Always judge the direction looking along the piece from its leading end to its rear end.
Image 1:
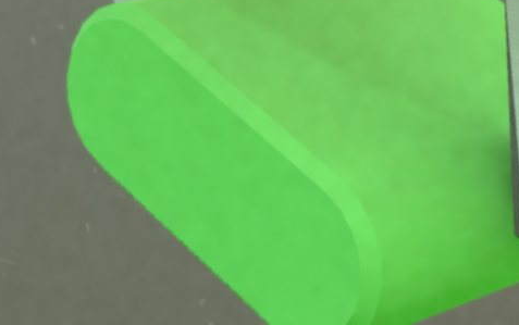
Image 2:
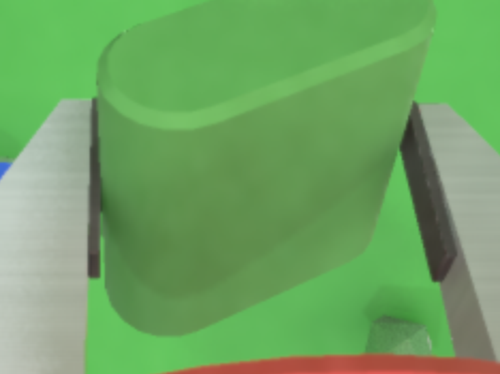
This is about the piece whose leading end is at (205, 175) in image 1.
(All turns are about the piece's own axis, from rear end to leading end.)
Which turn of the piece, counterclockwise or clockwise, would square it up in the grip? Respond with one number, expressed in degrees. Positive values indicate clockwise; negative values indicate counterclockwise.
-26
